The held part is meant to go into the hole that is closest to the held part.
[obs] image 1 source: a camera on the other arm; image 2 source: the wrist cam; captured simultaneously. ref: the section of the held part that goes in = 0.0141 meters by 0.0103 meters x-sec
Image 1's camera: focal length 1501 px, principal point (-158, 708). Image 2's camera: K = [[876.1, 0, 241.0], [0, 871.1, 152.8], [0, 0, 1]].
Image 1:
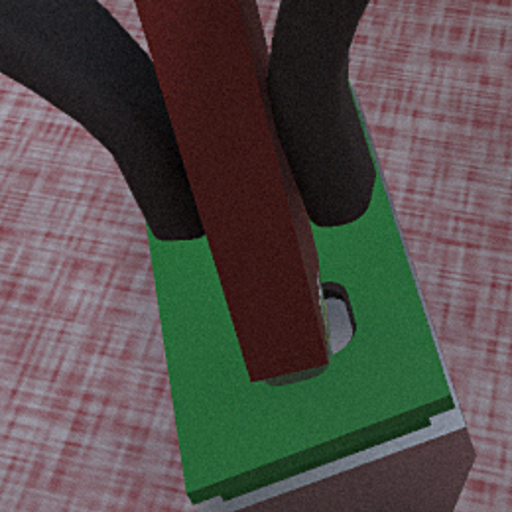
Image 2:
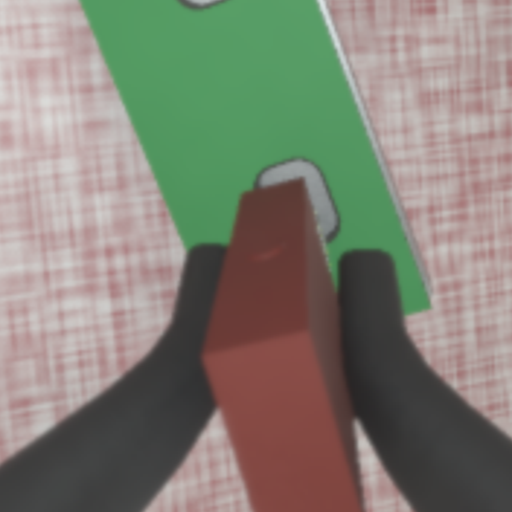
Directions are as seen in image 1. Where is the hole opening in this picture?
(308, 324)
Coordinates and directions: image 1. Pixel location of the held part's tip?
(293, 350)
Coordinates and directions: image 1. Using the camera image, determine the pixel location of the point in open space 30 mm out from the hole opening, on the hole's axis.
(236, 158)
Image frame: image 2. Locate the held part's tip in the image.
(291, 238)
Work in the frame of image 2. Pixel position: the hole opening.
(296, 206)
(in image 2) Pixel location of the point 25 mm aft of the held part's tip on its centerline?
(290, 296)
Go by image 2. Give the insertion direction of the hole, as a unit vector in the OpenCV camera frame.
[0.17, -0.26, 0.95]
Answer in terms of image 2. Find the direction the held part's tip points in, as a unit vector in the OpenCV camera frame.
[0.06, -0.22, 0.97]
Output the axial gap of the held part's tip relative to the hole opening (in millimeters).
1
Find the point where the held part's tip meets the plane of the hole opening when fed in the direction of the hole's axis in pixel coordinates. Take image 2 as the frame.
(292, 237)
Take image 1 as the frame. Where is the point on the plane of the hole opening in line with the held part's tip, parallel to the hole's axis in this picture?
(295, 353)
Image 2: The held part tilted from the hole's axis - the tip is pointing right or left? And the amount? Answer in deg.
5° left
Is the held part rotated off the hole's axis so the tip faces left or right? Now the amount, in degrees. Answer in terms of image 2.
5° left
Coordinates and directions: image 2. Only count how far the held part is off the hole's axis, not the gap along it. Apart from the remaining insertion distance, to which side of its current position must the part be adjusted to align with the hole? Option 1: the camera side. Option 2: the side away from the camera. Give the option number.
1
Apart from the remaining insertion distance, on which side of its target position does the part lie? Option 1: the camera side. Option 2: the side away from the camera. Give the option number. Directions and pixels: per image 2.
2
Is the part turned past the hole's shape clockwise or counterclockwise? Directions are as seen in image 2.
clockwise
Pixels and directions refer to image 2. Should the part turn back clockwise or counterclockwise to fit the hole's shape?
counterclockwise
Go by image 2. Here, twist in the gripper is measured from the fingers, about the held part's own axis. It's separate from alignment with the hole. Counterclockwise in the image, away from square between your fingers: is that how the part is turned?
Yes
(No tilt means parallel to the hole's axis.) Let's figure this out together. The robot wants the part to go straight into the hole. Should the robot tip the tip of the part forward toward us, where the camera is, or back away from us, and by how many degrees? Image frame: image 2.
Forward toward us, 4 degrees.
